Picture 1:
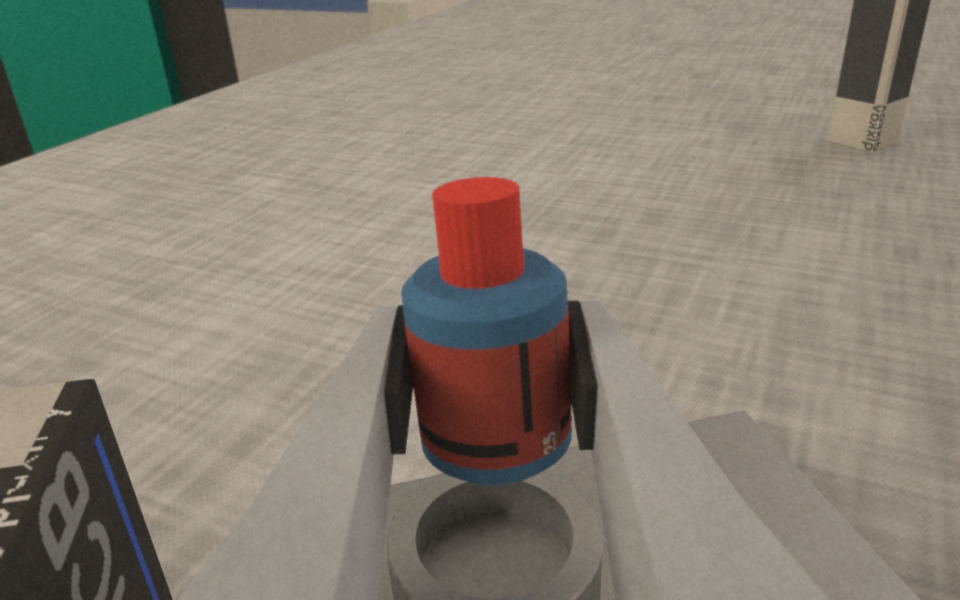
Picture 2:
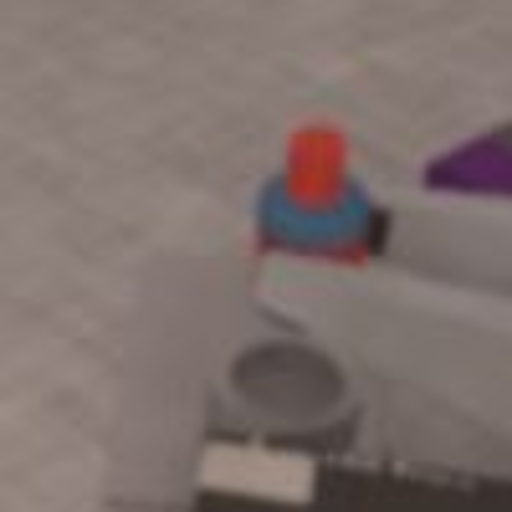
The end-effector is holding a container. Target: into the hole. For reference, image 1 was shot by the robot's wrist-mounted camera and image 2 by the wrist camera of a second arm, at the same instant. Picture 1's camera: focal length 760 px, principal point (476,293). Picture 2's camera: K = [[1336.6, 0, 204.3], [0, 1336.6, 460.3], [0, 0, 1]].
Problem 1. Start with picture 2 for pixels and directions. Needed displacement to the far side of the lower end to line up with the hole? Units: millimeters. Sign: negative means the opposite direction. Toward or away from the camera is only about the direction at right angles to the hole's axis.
-1
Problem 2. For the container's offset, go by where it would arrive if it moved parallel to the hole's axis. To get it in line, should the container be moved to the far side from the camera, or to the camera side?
To the camera side, 1 mm.
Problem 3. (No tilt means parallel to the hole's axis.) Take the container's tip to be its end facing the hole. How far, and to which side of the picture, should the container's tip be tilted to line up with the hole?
4° to the left
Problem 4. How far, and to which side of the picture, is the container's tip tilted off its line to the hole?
4° to the right
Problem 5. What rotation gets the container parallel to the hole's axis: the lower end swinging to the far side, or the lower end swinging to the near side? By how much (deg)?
1° to the near side
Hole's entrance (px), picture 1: (494,532)
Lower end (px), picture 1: (497,444)
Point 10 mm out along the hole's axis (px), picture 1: (491,489)
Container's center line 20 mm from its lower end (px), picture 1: (487,333)
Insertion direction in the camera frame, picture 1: [0.05, 0.87, 0.49]
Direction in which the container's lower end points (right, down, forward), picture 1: [0.08, 0.90, 0.42]
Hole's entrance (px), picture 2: (288,377)
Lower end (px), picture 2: (306,305)
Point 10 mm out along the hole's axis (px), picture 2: (293,343)
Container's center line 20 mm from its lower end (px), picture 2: (311,230)
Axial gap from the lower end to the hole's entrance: 21 mm
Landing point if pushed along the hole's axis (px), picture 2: (294,375)
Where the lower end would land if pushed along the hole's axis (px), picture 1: (500,538)
